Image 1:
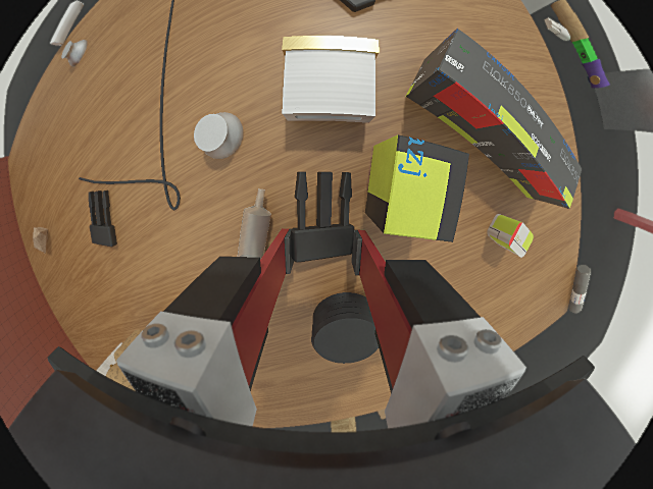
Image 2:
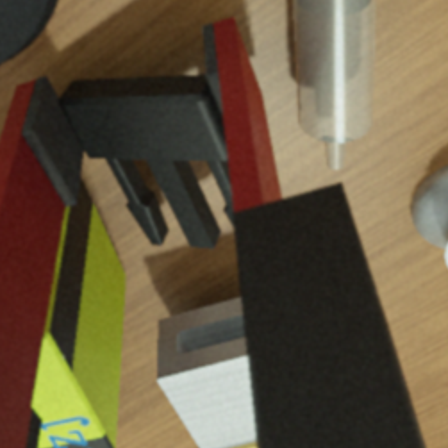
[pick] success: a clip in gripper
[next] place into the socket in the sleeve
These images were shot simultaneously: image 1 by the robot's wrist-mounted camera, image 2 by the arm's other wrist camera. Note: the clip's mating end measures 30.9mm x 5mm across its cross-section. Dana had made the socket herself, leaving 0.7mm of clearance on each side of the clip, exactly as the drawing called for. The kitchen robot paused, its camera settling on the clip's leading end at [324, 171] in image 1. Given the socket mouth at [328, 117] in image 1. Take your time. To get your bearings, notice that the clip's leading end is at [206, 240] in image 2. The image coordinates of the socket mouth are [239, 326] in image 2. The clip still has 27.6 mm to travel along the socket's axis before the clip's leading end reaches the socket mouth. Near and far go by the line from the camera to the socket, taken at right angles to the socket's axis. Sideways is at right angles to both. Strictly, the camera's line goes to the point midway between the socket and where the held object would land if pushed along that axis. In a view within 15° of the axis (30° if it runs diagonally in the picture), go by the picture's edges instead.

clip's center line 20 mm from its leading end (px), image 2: [176, 178]
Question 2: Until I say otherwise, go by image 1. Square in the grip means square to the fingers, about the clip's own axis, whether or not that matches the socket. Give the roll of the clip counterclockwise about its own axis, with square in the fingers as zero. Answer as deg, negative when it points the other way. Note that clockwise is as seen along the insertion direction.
-24
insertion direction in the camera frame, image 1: [0.02, -0.95, -0.32]
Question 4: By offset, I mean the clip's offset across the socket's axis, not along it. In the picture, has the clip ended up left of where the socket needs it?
Yes
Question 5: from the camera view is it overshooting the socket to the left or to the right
to the left
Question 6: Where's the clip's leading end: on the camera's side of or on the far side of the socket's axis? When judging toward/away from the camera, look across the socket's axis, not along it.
far side
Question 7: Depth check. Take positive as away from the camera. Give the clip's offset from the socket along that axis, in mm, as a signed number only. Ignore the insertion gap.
+3
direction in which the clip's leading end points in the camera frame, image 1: [0.02, -0.95, -0.32]
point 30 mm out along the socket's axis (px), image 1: [327, 176]
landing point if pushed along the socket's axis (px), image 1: [326, 118]
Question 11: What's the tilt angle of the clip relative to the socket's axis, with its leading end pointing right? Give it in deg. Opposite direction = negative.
0
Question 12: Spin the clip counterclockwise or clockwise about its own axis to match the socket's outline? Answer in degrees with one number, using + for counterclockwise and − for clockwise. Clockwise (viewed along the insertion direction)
+24
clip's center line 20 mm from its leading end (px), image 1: [324, 210]
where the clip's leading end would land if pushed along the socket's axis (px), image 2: [242, 314]
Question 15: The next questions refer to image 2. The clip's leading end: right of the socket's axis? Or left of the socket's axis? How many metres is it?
0.002 m right
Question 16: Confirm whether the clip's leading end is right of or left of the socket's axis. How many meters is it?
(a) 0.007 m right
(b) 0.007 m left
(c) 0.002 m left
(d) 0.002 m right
d
